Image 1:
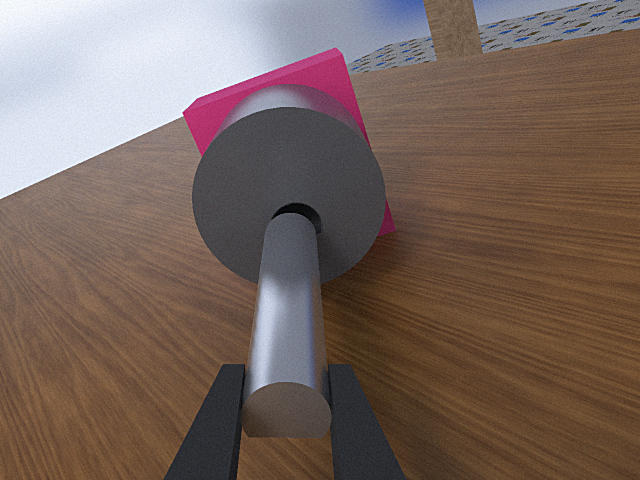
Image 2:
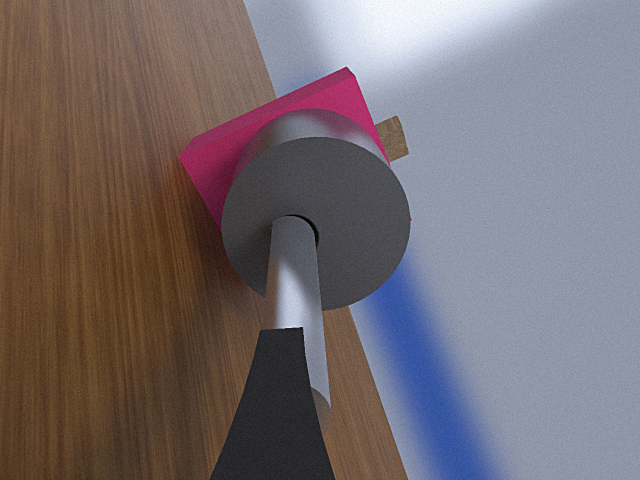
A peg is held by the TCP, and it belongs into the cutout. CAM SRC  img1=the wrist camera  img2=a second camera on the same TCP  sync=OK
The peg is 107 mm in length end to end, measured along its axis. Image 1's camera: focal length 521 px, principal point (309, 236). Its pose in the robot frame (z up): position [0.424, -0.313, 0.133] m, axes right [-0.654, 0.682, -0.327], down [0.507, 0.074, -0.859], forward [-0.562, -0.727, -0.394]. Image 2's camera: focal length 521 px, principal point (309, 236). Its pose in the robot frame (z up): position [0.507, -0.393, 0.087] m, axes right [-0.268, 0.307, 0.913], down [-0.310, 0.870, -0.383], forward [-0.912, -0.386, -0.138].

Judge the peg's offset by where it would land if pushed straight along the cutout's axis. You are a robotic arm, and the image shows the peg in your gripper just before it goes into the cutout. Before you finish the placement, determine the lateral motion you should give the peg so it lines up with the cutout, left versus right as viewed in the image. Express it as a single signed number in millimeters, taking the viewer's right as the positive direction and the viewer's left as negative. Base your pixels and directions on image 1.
+2.6 mm
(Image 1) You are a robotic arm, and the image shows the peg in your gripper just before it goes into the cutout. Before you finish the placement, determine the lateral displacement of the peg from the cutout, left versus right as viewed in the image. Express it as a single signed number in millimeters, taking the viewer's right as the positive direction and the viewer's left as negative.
-2.6 mm
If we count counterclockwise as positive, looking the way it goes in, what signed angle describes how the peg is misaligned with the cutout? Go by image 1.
-21°
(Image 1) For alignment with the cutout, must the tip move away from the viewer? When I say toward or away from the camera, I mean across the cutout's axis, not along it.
No
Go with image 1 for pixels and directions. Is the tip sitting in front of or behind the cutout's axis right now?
Behind
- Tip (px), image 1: (290, 236)
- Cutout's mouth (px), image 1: (296, 227)
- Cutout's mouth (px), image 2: (293, 238)
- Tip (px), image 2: (289, 239)
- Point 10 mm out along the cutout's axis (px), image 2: (293, 248)
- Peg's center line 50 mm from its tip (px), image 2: (288, 298)
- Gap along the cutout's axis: 6.7 mm
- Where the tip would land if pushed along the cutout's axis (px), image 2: (289, 233)
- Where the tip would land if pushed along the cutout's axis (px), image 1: (290, 230)
